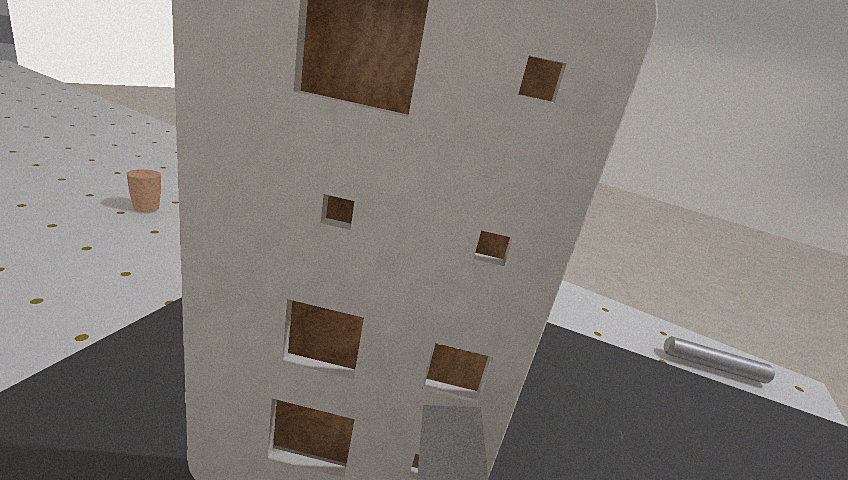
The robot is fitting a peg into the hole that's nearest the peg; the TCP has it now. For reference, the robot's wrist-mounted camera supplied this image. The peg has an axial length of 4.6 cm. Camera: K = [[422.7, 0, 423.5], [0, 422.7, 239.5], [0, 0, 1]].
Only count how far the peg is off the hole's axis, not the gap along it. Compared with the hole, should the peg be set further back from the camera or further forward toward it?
Further forward
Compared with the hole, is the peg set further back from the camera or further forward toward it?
Further back
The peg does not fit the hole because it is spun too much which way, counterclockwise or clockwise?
counterclockwise
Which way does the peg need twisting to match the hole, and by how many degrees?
Clockwise, 11.5°
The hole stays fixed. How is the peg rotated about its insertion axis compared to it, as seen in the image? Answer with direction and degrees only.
counterclockwise 11.5 degrees
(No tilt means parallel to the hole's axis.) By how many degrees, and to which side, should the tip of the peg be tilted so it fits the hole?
4.0° to the right
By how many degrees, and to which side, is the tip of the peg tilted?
4.0° to the left
